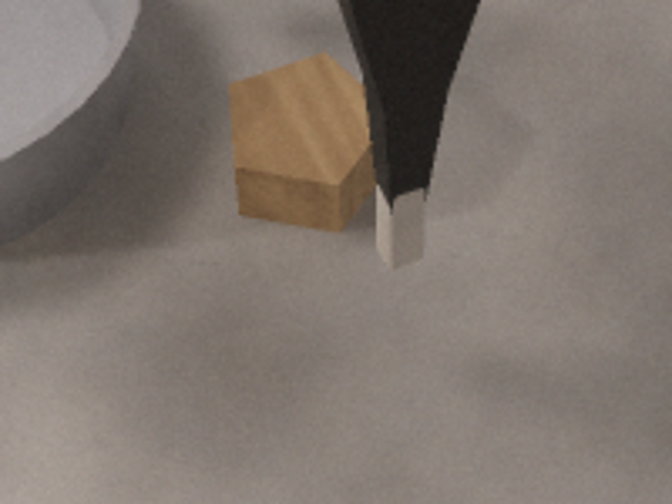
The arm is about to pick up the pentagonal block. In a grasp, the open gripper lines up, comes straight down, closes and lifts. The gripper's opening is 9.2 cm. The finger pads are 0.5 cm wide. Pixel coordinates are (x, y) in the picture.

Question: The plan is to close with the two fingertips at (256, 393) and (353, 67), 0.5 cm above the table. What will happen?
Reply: It's held firmly, and lifts cleanly.
